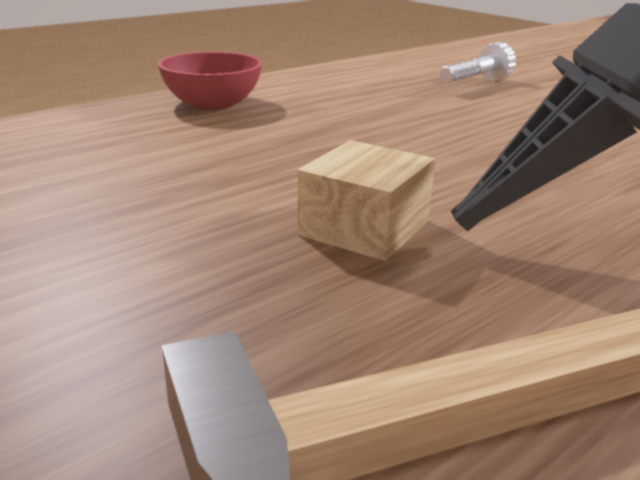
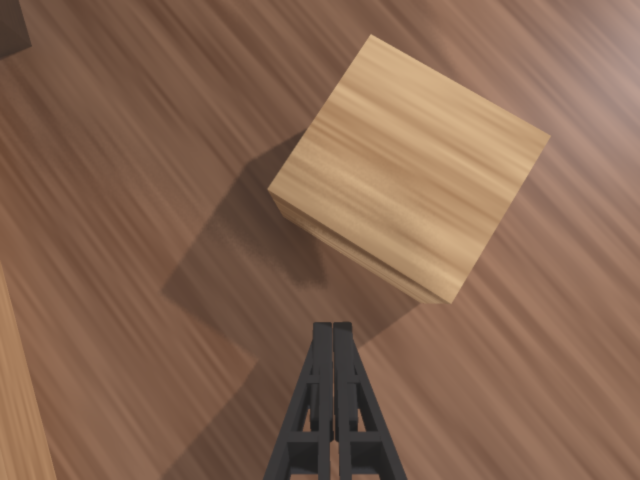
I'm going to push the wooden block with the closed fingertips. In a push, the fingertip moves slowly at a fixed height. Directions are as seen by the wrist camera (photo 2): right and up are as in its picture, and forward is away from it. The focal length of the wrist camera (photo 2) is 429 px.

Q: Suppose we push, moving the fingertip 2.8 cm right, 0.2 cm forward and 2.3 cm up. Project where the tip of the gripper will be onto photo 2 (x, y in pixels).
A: (417, 261)

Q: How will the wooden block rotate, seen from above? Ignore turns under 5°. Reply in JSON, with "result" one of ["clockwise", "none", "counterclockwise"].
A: {"result": "counterclockwise"}

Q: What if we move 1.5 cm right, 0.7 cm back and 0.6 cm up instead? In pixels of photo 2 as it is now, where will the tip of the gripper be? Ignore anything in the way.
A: (383, 318)
